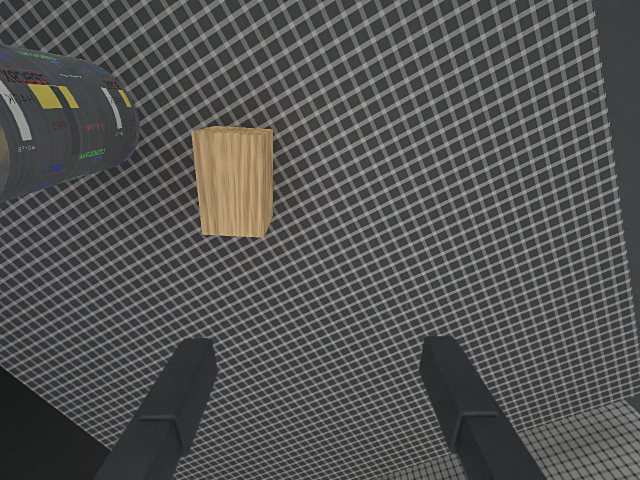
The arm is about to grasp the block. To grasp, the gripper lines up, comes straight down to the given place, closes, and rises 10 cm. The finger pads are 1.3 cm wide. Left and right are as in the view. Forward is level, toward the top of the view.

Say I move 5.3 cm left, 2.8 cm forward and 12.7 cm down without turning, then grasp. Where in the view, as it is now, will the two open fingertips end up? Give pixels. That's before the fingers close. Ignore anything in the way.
[188, 183] and [290, 182]

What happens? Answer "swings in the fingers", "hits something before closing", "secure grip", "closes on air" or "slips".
secure grip

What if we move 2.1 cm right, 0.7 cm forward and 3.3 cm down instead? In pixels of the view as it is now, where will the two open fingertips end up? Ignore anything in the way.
[285, 283] and [447, 282]

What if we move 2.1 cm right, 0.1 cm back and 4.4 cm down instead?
[290, 286] and [436, 285]

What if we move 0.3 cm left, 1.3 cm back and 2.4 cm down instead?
[231, 337] and [393, 335]

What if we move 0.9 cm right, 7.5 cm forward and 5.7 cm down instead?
[255, 111] and [424, 110]
